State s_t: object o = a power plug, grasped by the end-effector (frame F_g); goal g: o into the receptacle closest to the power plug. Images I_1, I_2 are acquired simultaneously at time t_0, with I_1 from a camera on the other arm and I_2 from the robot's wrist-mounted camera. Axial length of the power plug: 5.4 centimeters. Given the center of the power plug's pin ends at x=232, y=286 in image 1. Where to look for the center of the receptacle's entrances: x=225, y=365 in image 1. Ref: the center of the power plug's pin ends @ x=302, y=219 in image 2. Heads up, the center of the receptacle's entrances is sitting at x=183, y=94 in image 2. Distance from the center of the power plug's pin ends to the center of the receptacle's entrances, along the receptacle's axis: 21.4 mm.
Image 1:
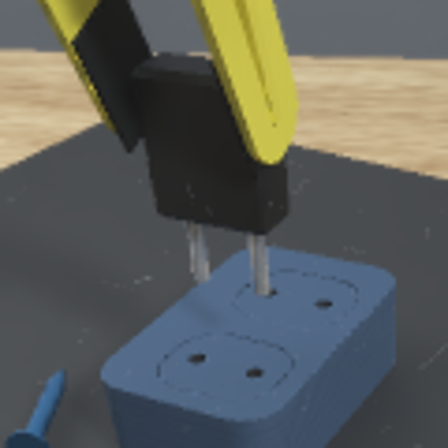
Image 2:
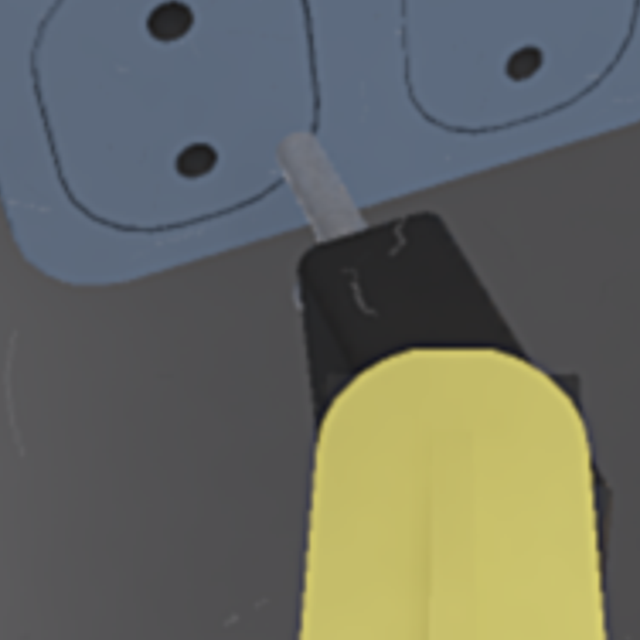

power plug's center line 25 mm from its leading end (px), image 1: x=219, y=193
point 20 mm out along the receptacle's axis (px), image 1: x=215, y=300
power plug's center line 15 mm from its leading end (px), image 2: x=357, y=319
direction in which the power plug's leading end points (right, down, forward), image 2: [-0.40, -0.68, 0.61]
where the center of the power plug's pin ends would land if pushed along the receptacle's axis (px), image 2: x=235, y=93
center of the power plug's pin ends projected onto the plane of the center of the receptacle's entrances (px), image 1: x=241, y=357

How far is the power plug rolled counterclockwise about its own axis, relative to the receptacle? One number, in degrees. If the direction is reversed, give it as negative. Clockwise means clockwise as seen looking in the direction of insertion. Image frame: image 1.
-1

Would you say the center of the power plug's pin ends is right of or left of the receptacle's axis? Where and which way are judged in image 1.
right

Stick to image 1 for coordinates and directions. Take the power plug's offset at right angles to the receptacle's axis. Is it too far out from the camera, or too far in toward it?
Too far out from the camera, 3.3 mm.

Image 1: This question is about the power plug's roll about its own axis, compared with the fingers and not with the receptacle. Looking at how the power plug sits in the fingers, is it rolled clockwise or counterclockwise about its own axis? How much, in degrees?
0°

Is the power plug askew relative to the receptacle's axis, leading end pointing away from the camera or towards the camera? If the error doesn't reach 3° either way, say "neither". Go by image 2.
neither
